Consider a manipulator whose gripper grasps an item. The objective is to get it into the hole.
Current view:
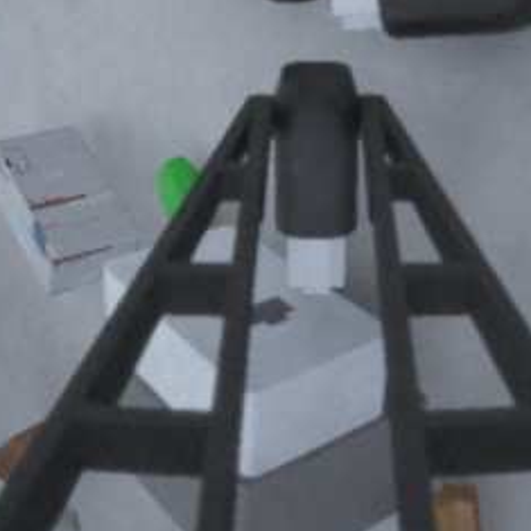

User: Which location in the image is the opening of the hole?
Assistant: (264, 310)
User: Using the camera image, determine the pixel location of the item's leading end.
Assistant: (316, 278)
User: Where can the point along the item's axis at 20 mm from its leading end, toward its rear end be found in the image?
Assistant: (316, 200)
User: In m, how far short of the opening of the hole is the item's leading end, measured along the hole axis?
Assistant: 0.009 m
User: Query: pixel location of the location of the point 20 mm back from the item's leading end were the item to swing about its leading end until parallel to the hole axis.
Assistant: (320, 195)
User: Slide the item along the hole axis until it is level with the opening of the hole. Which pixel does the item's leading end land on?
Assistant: (314, 313)
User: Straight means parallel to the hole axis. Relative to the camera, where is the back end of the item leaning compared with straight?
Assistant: Toward the camera
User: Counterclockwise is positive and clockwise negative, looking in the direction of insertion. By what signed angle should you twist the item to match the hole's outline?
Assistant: +39°
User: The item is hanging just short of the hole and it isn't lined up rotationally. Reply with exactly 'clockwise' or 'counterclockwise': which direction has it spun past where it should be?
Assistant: clockwise
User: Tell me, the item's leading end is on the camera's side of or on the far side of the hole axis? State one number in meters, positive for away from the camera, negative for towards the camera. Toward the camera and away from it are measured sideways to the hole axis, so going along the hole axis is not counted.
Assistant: 0.000
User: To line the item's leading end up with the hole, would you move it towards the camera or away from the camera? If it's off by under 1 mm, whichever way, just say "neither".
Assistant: neither
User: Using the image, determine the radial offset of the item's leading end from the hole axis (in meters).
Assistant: 0.011
